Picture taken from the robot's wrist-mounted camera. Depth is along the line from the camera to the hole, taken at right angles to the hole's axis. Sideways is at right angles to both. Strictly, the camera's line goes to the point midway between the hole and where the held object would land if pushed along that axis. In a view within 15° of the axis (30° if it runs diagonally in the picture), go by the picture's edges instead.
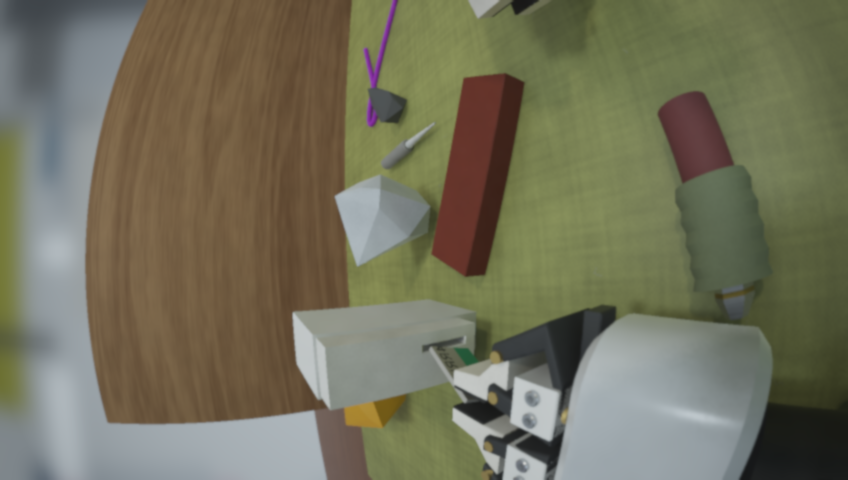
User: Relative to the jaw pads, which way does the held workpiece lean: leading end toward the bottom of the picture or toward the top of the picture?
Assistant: up

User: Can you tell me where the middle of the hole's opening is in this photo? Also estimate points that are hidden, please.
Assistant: (444, 344)

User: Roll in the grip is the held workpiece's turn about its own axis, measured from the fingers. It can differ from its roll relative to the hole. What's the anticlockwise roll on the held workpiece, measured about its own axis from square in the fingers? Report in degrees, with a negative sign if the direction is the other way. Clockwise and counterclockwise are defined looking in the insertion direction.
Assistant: -16

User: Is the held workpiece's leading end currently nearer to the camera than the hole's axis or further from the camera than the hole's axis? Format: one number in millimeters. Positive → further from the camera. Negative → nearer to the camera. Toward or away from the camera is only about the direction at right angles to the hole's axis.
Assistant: -1.7

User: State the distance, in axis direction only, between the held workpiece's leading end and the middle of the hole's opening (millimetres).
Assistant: 6.2 mm

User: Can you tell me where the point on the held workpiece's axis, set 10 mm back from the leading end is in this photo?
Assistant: (459, 363)

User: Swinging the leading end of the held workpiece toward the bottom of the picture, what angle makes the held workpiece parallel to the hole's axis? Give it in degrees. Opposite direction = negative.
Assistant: 26

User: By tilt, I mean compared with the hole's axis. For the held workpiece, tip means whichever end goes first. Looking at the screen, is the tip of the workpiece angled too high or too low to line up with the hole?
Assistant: Too high

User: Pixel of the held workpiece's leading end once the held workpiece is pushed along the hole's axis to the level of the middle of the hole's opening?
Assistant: (441, 345)

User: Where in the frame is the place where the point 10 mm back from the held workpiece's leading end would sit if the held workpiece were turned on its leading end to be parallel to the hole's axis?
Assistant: (462, 354)

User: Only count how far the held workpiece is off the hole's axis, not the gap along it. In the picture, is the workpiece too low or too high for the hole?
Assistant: It's too low in the picture.

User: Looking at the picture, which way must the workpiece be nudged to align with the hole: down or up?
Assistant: Up

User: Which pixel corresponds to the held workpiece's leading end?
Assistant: (449, 348)

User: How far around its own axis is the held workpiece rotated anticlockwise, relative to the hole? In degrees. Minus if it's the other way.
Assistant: -15

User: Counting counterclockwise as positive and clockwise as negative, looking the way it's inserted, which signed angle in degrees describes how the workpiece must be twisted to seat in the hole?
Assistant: 15°

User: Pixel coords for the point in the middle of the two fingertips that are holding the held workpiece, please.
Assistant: (475, 388)
